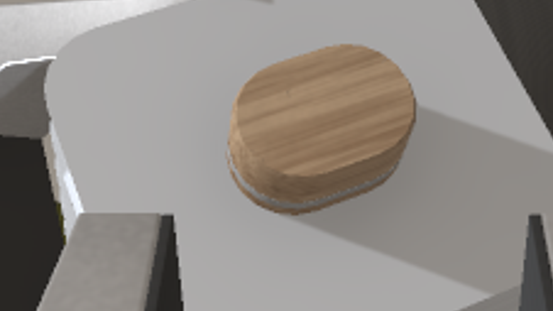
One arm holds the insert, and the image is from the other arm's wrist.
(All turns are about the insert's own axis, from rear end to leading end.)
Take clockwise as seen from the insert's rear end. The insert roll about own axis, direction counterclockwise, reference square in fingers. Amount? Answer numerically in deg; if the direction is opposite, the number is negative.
-6
